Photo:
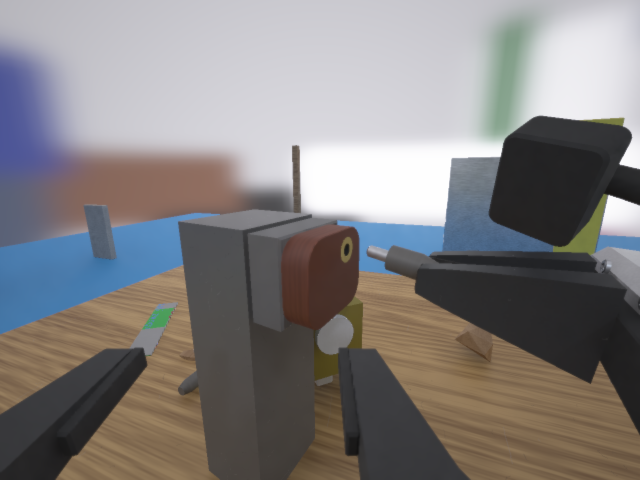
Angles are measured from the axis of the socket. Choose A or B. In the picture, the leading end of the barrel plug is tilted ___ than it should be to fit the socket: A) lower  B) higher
B

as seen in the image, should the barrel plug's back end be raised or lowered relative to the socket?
it should be raised.

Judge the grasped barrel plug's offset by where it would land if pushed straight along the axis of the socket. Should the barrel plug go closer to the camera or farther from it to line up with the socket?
Closer

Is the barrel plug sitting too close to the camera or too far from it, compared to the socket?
Too far

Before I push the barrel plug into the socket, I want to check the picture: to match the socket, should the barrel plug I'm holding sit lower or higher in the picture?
lower

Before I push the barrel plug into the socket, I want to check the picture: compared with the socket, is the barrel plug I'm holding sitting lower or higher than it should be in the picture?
higher

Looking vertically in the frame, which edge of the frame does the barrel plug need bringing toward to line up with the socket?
The bottom edge
